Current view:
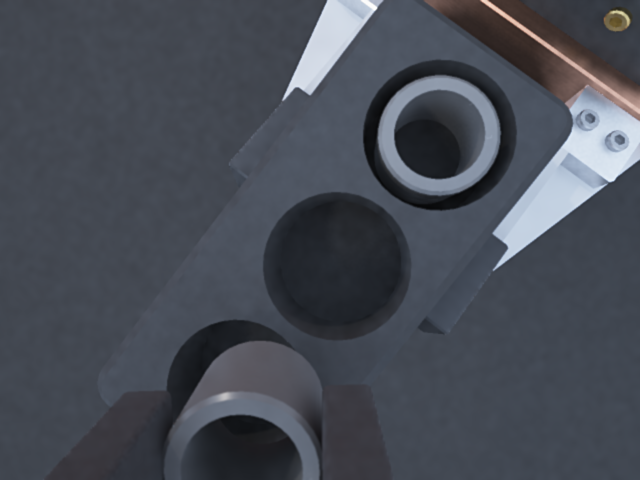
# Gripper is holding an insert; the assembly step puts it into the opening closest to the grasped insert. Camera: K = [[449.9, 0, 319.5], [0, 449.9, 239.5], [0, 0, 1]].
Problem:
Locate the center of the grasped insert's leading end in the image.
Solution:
x=261, y=400

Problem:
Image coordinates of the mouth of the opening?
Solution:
x=237, y=392

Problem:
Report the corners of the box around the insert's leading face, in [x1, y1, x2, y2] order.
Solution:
[199, 341, 323, 458]

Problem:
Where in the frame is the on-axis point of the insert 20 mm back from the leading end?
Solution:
x=242, y=470

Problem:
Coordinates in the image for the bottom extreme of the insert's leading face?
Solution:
x=262, y=458

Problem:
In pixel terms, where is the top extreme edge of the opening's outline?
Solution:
x=237, y=319

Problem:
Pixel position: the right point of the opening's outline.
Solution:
x=309, y=394

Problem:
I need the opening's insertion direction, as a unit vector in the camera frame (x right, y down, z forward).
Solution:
[0.08, 0.00, 1.00]

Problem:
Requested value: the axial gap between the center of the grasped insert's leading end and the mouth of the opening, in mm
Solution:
5.1 mm

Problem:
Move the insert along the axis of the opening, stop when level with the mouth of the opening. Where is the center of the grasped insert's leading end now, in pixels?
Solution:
x=267, y=391

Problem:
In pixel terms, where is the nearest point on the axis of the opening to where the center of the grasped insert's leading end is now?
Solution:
x=229, y=402

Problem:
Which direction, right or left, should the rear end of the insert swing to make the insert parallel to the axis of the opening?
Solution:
Left

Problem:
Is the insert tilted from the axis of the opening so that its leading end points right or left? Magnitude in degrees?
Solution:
Left, 4.7°

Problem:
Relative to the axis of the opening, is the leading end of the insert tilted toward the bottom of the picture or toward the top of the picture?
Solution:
Up

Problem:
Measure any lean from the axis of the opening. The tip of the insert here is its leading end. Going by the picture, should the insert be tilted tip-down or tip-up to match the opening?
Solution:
tip-down

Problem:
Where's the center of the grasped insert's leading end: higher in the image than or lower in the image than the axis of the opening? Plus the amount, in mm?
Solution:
Higher, 0.5 mm
